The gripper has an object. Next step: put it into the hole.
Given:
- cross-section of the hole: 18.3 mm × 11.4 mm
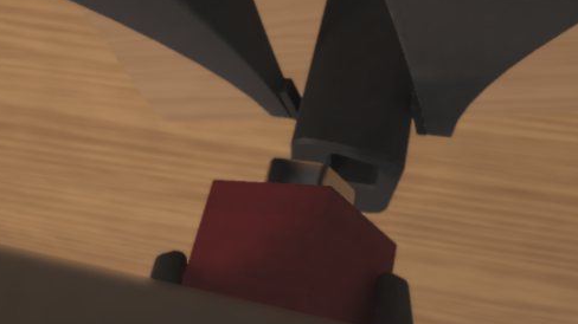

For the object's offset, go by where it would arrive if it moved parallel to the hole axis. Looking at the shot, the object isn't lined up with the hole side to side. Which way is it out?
Left
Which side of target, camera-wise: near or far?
Near.
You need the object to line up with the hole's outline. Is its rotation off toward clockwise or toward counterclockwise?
It's off toward counterclockwise.
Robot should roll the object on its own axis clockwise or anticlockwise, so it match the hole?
clockwise
